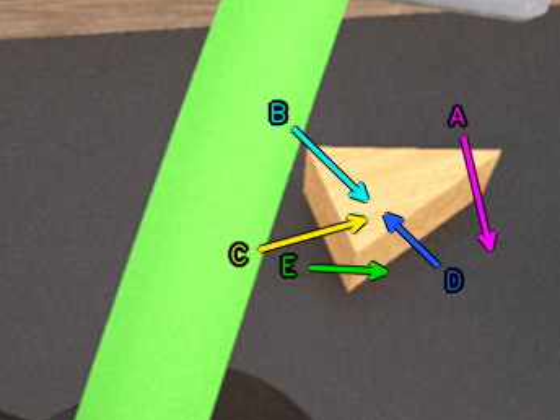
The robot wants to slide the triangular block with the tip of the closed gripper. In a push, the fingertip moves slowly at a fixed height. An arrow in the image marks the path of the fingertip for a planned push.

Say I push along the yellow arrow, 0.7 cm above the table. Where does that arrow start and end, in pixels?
From (261, 249) to (363, 220)

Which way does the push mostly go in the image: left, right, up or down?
right

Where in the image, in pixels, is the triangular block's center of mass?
(384, 202)

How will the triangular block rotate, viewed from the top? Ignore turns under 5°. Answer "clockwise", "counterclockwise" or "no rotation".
no rotation
